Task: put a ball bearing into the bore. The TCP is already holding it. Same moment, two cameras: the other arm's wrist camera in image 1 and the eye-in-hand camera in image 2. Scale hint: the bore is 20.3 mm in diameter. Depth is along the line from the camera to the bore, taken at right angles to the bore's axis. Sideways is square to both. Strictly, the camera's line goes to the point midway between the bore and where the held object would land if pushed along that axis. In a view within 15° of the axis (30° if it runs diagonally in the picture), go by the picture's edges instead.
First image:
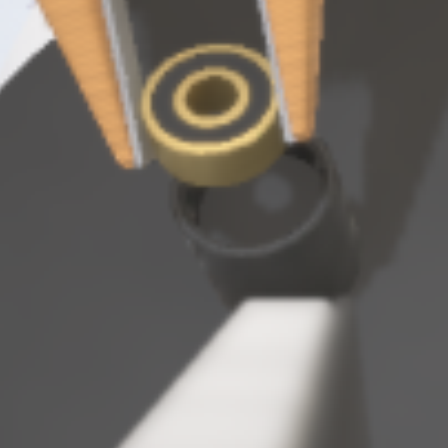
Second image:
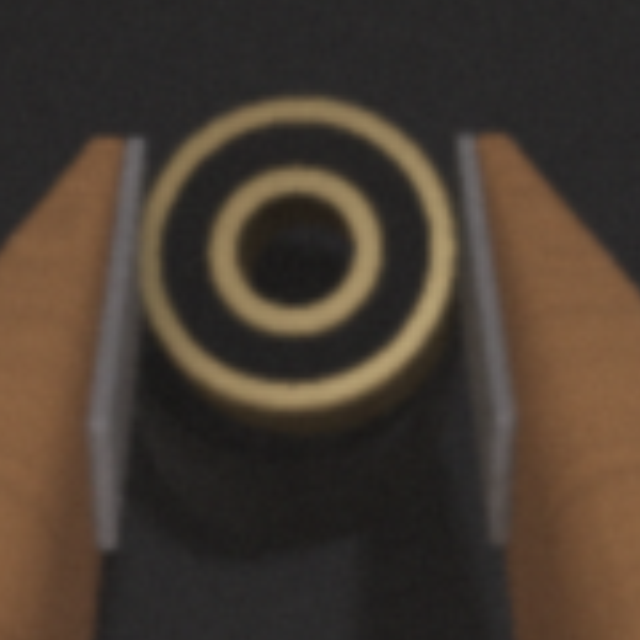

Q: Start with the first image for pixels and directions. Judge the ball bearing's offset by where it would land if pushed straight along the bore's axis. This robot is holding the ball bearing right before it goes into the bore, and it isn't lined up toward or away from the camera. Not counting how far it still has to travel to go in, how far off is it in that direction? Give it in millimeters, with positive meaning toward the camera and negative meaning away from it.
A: -2.5 mm
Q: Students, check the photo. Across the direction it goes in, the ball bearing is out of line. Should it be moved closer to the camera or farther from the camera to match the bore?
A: Closer
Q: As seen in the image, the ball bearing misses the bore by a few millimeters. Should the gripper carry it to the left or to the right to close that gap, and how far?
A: To the right, 1.0 mm
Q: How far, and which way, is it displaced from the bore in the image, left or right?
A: 1.0 mm left
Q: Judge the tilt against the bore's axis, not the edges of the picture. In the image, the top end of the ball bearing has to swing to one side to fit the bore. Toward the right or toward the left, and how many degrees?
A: Toward the left, 5°
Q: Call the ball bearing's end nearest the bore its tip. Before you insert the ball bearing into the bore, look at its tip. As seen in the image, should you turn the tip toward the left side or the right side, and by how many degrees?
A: The right side, 5 degrees
